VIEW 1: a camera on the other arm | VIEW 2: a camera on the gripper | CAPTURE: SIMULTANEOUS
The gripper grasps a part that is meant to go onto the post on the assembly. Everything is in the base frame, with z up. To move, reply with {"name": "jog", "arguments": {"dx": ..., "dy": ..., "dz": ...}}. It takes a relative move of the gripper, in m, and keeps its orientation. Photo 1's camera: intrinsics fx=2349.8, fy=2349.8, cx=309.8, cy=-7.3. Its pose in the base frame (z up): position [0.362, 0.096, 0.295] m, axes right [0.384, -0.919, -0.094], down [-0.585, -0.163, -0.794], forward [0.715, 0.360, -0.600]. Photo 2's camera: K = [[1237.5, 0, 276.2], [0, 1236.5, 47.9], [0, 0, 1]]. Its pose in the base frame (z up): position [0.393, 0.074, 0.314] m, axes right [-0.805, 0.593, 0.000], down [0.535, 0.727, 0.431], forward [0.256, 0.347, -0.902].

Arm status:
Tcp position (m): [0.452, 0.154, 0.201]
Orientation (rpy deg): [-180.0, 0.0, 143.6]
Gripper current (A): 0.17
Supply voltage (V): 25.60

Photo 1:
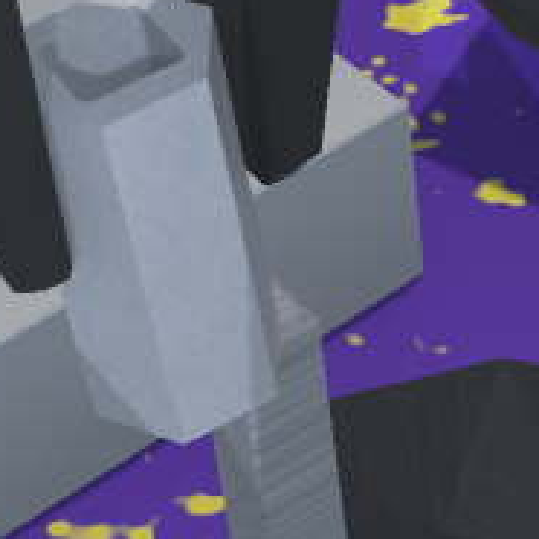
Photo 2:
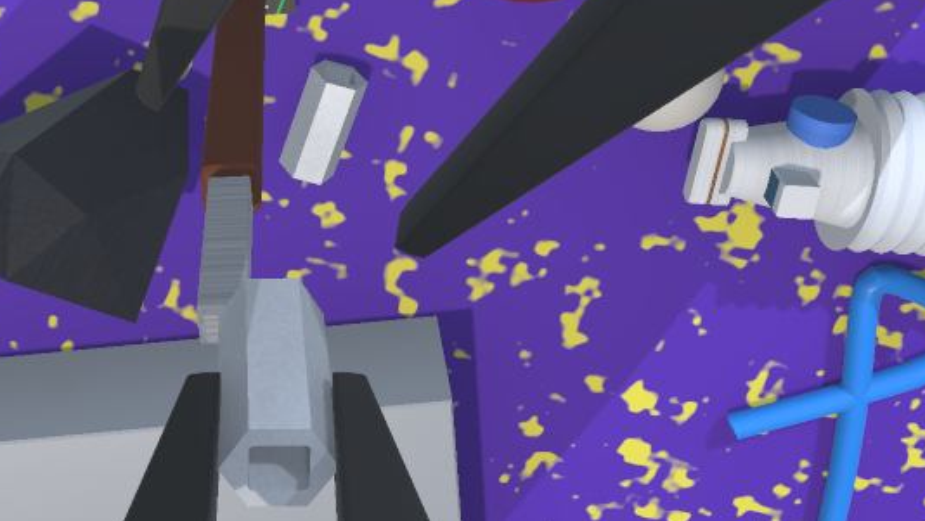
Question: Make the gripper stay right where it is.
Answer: {"name": "jog", "arguments": {"dx": 0.000, "dy": 0.000, "dz": 0.000}}

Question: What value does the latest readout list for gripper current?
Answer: 0.17 A

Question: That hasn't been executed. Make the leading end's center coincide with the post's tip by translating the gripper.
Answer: {"name": "jog", "arguments": {"dx": 0.007, "dy": -0.001, "dz": 0.000}}
